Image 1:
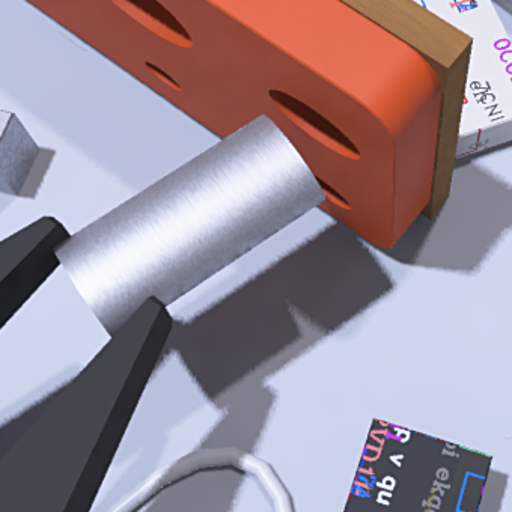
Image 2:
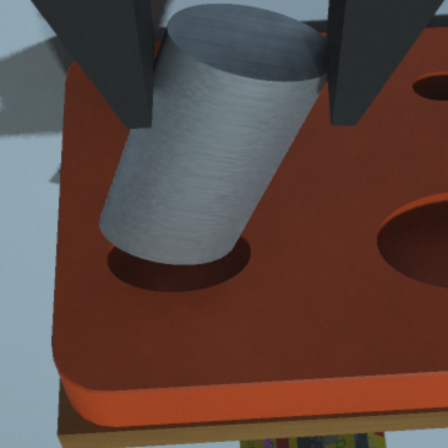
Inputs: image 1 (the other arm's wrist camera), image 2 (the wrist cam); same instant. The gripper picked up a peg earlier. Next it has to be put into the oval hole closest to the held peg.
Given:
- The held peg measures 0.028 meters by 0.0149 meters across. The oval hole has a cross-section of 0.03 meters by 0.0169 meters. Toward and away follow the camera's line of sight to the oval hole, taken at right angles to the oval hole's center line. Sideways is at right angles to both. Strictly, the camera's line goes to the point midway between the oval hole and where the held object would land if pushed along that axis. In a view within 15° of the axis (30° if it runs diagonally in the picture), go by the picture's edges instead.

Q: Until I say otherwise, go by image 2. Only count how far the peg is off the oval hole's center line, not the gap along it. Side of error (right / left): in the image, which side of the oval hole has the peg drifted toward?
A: Left

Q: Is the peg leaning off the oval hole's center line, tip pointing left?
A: yes

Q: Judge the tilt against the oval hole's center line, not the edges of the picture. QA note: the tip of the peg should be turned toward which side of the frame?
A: Right

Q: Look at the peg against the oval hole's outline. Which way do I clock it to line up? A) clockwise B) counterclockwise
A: B

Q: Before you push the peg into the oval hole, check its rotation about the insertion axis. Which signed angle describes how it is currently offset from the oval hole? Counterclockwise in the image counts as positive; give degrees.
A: -3°
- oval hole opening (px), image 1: [314, 124]
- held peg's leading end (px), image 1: [293, 156]
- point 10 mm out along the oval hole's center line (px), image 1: [289, 152]
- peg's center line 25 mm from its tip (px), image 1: [209, 211]
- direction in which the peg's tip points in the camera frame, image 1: [0.80, -0.54, 0.25]
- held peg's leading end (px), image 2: [168, 230]
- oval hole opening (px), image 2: [179, 254]
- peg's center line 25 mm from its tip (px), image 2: [199, 163]
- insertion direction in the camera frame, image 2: [0.00, 0.59, 0.81]
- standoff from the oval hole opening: 10.3 mm
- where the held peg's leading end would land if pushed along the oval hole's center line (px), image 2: [171, 255]
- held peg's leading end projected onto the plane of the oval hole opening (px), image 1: [318, 127]
